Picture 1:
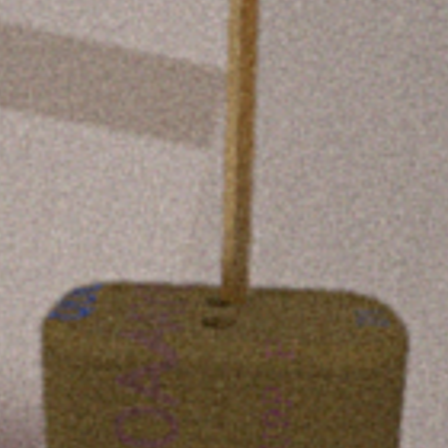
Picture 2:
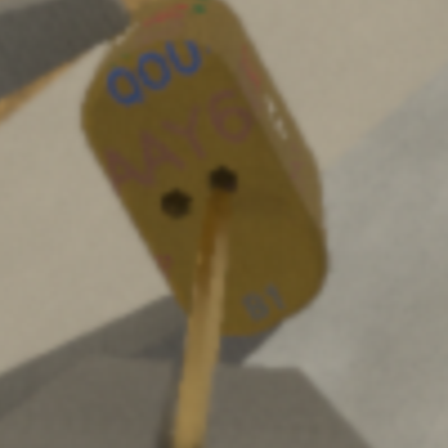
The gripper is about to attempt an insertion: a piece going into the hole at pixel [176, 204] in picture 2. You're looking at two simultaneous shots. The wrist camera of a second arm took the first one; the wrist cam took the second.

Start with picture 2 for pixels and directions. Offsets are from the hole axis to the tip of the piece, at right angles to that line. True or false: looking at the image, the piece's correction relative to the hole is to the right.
False

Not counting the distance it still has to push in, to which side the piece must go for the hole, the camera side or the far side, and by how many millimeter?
To the far side, 1.7 mm.

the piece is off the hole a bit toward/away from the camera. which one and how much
toward, 1.7 mm

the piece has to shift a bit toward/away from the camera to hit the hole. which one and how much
away, 1.7 mm
